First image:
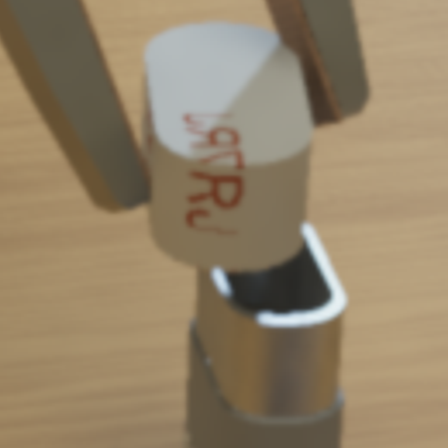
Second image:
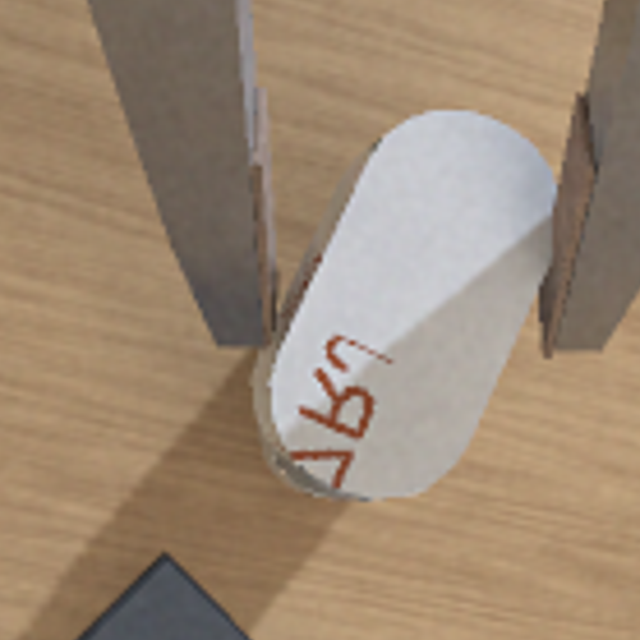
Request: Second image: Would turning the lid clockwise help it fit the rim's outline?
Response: No.
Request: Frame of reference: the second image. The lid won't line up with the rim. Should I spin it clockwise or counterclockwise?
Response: Spin it 6° counterclockwise.
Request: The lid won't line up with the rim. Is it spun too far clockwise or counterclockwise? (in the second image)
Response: It's spun 6° too far clockwise.
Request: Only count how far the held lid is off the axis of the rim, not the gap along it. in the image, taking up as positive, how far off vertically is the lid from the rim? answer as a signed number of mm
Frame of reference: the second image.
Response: +3.9 mm
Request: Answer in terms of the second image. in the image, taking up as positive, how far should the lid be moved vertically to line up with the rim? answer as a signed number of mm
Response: -3.9 mm
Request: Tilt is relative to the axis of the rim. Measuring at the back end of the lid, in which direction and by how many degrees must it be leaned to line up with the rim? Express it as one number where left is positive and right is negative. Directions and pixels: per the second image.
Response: -2°
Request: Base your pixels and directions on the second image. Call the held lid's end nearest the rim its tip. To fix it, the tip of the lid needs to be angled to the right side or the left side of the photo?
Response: It needs to be angled to the left side.
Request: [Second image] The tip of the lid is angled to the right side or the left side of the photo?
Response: It is angled to the right side.
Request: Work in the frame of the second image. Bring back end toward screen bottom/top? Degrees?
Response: Toward screen top, 5°
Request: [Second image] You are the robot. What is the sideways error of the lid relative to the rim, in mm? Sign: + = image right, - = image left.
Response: -6.0 mm
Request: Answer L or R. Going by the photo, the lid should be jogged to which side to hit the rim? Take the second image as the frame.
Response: R
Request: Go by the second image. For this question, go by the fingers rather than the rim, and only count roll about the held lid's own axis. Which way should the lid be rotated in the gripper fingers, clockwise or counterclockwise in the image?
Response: Counterclockwise
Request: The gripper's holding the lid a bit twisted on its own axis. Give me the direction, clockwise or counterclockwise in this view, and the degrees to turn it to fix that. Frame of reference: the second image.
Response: Counterclockwise, 24°
